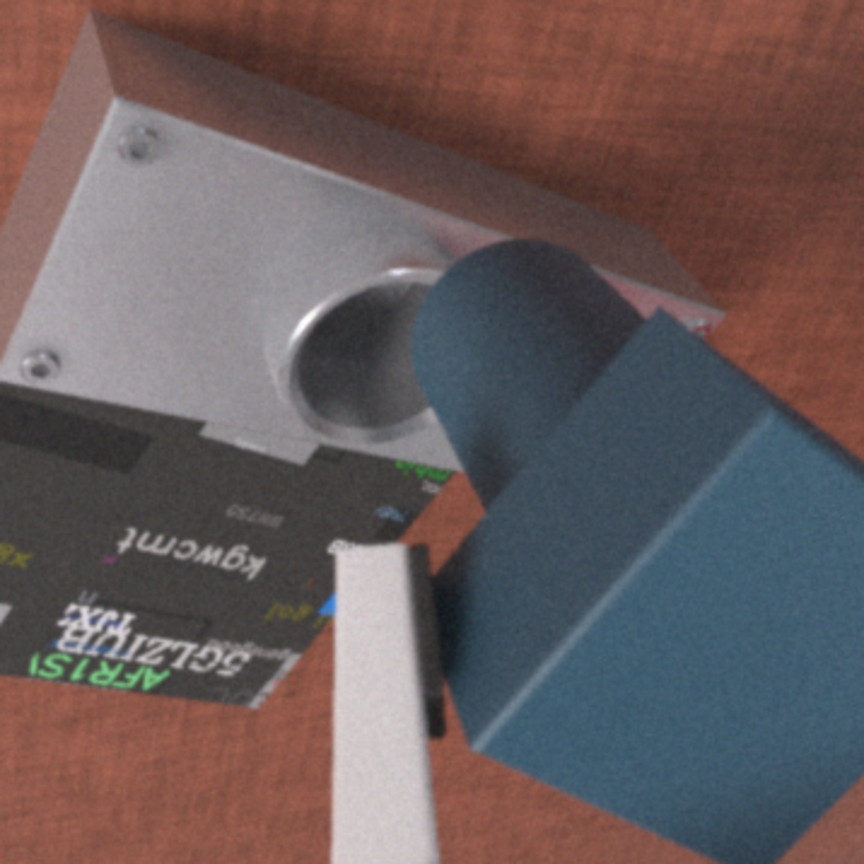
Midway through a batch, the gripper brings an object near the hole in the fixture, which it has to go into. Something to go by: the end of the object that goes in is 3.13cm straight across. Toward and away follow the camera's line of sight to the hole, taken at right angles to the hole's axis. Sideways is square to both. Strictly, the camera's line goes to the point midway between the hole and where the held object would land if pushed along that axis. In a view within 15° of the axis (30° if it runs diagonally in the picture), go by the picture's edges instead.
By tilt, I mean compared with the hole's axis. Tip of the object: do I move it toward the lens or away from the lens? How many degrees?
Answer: Toward the lens, 16°
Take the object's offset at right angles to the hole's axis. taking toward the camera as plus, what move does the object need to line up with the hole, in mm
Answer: -11.9 mm
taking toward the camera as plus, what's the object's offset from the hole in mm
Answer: +11.9 mm
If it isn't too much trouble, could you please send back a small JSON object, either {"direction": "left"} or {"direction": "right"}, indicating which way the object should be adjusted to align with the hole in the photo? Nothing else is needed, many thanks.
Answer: {"direction": "left"}
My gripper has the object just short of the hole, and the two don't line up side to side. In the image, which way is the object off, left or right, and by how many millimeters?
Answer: Right, 19.1 mm
